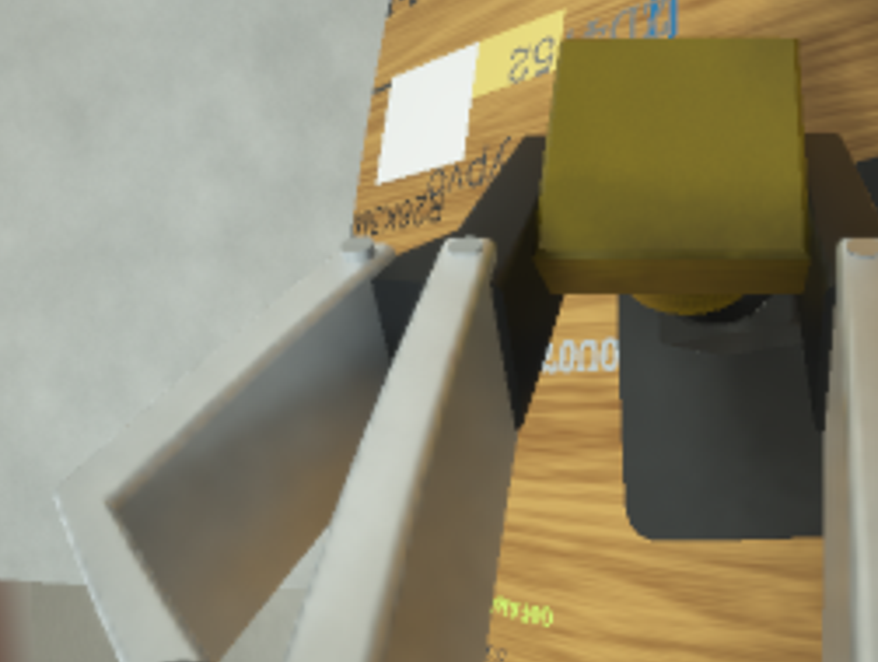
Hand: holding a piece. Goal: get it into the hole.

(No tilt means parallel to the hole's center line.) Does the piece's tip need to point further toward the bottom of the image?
No

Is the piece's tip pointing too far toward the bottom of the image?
Yes

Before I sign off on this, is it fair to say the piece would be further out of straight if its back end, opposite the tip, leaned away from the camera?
No
